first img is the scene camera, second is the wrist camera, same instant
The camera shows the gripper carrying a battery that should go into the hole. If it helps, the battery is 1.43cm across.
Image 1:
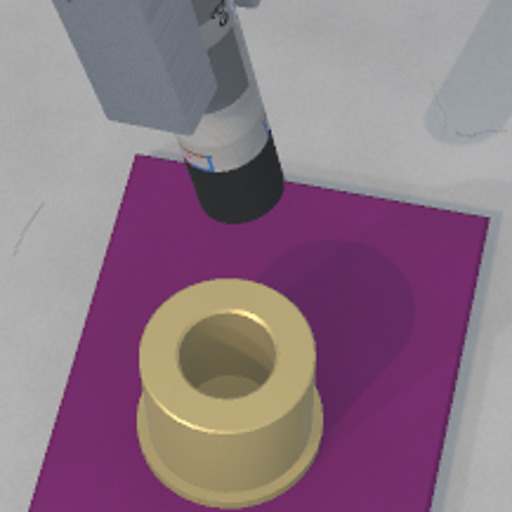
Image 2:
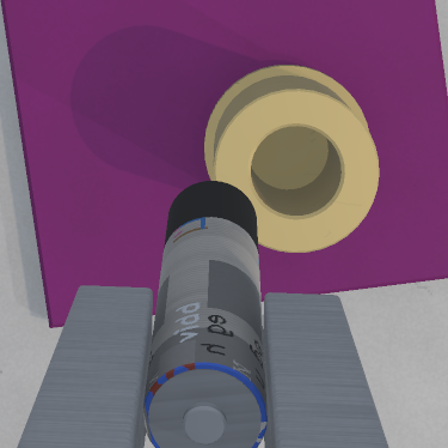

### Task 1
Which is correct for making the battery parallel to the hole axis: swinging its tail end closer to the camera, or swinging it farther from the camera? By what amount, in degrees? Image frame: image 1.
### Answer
closer, 5.5°

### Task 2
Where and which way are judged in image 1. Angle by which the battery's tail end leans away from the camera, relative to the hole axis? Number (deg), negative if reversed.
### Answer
5.5

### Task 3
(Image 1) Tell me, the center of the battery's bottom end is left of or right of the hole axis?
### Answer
right

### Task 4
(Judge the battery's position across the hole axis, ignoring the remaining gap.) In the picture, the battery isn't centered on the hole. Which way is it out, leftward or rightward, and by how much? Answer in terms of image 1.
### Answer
Rightward, 3 mm

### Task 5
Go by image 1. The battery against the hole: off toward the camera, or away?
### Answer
away

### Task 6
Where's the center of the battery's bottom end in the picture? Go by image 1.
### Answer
[241, 190]

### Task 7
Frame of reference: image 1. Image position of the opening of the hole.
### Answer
[227, 353]

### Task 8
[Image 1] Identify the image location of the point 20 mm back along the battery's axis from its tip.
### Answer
[214, 105]

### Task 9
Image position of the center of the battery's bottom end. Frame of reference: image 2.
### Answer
[212, 220]

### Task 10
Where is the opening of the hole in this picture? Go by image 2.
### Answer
[296, 171]

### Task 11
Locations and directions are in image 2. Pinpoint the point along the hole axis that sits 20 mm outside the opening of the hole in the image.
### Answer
[305, 195]

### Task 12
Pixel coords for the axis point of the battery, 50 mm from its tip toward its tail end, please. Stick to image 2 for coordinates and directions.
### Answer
[204, 419]

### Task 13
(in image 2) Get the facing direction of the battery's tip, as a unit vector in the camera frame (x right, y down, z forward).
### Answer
[0.06, -0.26, 0.96]

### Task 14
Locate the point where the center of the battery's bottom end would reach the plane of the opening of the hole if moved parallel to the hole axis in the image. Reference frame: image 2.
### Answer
[212, 186]

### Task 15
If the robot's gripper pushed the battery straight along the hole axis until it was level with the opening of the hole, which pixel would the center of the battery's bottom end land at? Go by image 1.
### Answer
[243, 276]

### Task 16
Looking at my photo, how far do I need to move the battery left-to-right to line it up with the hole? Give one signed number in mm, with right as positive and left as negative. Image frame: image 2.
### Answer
+15 mm
